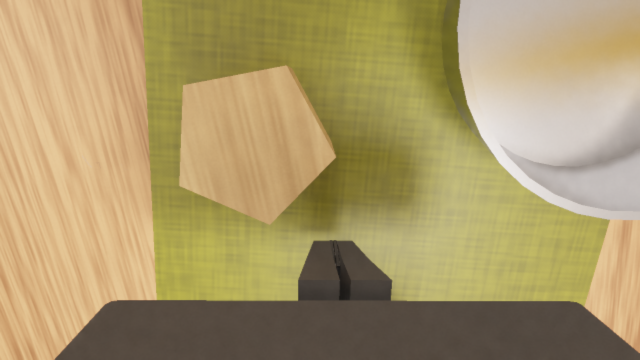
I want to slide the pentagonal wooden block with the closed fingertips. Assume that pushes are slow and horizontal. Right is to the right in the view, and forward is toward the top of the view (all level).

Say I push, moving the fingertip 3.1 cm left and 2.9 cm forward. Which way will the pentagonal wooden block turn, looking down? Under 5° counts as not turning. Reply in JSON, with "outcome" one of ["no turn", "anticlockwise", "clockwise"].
{"outcome": "clockwise"}

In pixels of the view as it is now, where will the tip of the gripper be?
(259, 191)
